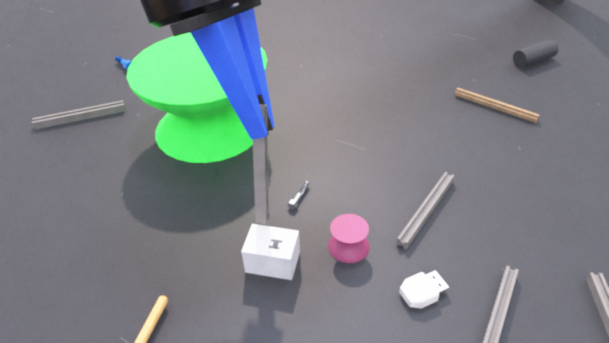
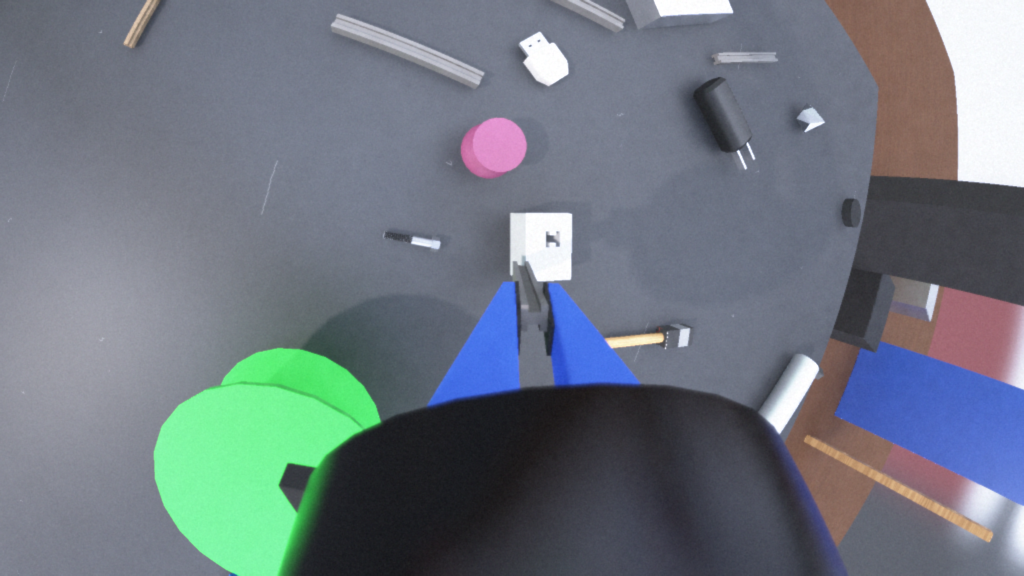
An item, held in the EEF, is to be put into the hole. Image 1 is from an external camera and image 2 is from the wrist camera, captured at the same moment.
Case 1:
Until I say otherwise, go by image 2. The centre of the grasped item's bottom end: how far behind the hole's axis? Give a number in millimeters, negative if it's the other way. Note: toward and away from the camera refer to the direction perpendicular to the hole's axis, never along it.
-12.6
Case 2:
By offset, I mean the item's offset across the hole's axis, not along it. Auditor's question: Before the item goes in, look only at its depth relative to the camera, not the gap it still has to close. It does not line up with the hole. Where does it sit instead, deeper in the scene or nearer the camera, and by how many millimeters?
Nearer the camera, 12.6 mm
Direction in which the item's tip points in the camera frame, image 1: [-0.01, 0.90, 0.43]
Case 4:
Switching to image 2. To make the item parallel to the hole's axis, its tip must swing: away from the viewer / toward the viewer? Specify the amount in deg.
Toward, 16°
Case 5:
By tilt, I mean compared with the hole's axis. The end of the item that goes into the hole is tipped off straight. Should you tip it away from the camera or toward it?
toward
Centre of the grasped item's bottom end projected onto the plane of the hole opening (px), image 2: [519, 268]
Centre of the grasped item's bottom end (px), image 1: [262, 220]
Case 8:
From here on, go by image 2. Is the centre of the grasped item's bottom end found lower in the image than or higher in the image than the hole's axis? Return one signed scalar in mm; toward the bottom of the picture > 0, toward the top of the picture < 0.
17.2
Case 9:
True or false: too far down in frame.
True
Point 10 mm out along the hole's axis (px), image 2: [562, 240]
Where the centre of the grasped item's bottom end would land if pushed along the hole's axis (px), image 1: [262, 221]
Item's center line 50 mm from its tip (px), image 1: [260, 150]
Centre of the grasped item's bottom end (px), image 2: [520, 268]
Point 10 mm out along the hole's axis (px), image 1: [274, 233]
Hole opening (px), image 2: [552, 239]
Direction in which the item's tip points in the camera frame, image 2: [-0.02, -0.22, 0.98]
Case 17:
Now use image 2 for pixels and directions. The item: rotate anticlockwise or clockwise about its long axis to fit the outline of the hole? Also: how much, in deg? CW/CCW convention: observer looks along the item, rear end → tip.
Anticlockwise, 2°
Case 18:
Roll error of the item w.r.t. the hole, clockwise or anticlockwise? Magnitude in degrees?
Clockwise, 2°
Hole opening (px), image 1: [275, 244]
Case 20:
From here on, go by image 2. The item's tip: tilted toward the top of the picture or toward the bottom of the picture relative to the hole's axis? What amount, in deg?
Up, 6°
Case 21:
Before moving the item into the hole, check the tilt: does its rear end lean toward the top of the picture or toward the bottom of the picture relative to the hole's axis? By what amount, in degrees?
Down, 6°
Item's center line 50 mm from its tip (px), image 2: [527, 293]
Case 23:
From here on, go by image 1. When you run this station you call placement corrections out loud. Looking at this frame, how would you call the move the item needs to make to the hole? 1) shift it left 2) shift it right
2
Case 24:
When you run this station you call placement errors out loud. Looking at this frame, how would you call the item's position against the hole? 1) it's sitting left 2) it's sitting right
1
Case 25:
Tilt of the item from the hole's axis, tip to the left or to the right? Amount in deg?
Left, 5°
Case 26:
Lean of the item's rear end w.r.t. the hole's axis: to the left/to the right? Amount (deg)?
Right, 5°
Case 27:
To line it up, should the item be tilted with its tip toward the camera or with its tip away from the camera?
Tilt it 17° with its tip away from the camera.
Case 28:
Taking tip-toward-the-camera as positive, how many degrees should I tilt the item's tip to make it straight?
-17 degrees
